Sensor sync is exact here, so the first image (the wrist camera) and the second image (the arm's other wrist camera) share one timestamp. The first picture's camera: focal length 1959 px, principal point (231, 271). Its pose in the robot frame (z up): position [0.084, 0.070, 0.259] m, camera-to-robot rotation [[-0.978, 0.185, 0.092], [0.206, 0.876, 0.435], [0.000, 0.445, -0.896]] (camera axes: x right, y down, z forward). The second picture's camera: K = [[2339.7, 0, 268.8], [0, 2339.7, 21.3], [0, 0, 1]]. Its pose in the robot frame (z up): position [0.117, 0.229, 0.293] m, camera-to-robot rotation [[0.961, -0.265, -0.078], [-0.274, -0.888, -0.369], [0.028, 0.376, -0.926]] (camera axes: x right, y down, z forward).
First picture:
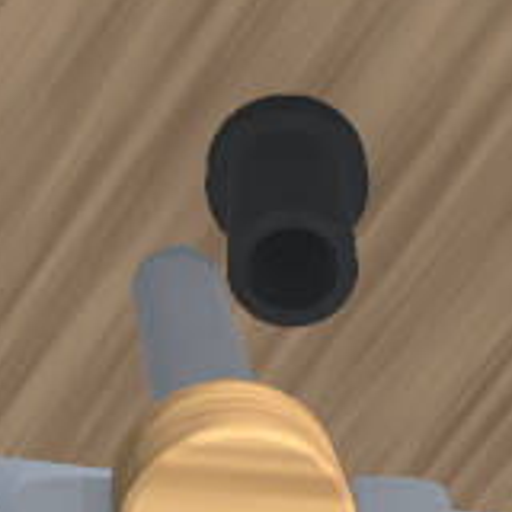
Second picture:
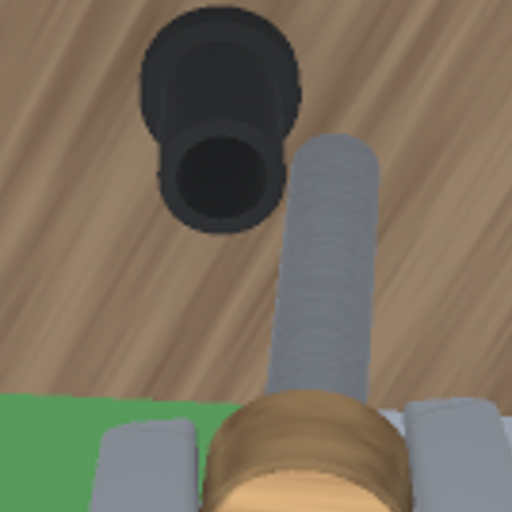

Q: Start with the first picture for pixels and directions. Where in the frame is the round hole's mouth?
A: (292, 269)

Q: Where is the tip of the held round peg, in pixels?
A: (176, 288)

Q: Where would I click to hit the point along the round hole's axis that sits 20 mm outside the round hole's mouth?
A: (299, 387)

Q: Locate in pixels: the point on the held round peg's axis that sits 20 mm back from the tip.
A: (198, 377)

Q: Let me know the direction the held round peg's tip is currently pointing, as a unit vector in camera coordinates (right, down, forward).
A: [-0.11, -0.32, 0.94]

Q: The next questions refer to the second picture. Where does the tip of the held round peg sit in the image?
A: (335, 170)

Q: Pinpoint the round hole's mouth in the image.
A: (222, 177)

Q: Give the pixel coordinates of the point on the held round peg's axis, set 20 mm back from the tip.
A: (323, 311)

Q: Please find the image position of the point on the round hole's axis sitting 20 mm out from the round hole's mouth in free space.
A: (224, 289)

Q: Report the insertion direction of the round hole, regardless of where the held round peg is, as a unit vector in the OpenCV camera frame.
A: [-0.03, -0.38, 0.93]

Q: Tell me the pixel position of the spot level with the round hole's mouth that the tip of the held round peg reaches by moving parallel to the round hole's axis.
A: (334, 161)

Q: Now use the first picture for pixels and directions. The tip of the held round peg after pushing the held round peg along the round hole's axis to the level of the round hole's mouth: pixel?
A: (176, 277)

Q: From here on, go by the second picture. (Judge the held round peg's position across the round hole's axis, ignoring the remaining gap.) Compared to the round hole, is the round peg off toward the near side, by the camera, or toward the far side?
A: Toward the near side, 0.8 mm.

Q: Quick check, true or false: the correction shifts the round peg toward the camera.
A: False

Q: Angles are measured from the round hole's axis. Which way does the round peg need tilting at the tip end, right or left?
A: Left

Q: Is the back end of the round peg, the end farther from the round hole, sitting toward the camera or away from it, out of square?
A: Away from it

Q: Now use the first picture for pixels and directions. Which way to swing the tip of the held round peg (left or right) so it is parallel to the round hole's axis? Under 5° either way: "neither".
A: right

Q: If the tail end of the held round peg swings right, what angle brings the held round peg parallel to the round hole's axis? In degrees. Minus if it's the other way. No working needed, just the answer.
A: -6
